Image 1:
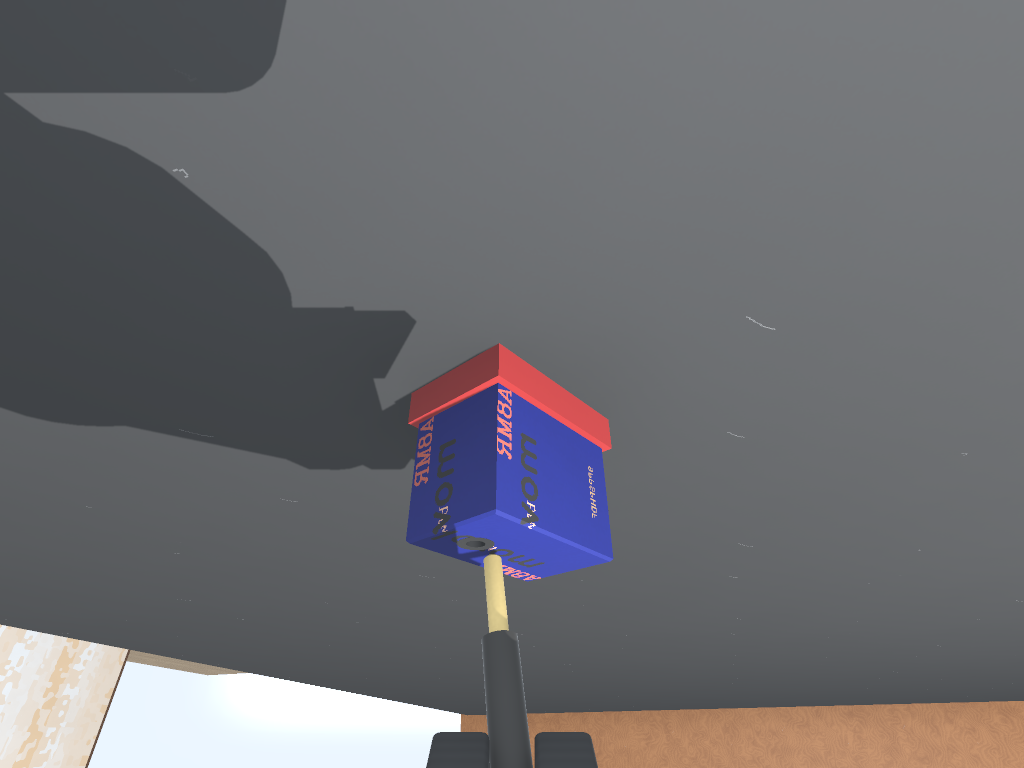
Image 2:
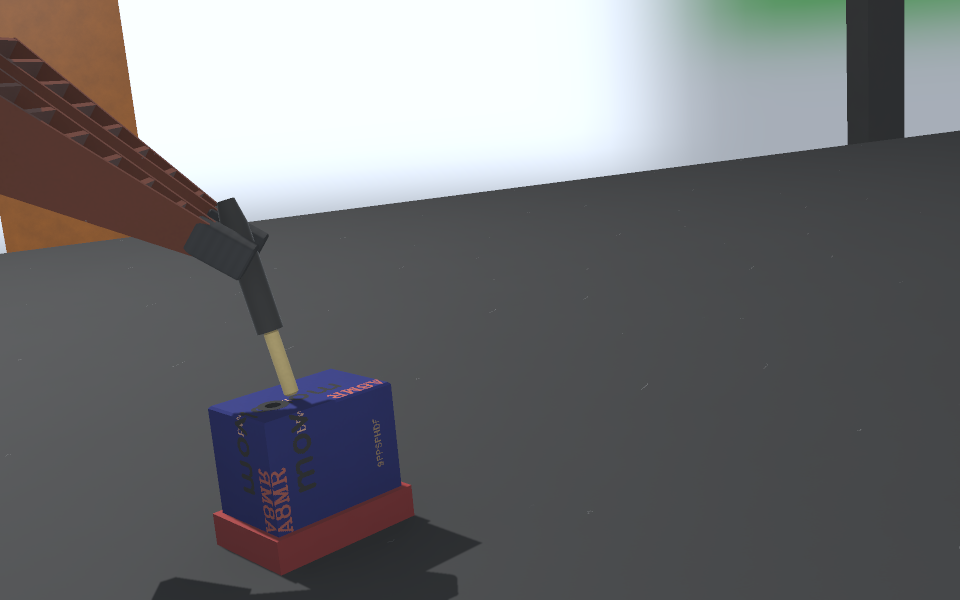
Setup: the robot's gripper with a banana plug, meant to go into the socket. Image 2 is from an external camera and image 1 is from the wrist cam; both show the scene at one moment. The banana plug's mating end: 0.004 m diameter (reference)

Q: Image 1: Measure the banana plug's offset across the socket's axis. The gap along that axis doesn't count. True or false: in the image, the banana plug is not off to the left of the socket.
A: True

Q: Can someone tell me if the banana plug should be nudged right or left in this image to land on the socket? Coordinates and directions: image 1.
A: It should be nudged left.

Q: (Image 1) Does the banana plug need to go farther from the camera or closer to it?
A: Closer to the camera, by 4.6 mm.

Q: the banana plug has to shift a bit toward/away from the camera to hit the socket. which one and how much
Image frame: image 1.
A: toward, 4.6 mm

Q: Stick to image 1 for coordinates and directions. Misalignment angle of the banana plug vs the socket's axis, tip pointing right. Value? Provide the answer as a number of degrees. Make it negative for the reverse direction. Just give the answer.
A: -5.6

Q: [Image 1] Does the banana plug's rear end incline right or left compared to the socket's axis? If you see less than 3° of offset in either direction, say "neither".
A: Right

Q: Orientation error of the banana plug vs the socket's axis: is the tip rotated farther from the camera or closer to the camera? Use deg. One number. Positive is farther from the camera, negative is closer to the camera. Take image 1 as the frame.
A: 13.0
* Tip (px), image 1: (492, 557)
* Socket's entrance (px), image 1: (475, 543)
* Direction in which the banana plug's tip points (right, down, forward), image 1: [-0.11, -0.67, 0.74]
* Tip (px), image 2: (292, 394)
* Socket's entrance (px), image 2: (272, 405)
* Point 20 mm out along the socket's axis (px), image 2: (263, 331)
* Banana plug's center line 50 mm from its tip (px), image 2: (230, 215)
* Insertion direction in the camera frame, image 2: [0.08, 0.97, 0.21]
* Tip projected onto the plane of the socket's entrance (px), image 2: (292, 399)
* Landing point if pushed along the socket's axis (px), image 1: (492, 550)

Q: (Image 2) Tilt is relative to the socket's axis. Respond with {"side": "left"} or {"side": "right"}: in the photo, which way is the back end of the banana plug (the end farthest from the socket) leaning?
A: {"side": "left"}

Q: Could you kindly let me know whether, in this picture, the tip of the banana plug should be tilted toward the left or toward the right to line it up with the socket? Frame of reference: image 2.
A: The tip should be tilted toward the left.

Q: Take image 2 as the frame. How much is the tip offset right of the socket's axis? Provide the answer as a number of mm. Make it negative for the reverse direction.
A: 5.3

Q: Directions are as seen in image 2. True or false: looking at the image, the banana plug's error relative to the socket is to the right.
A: True
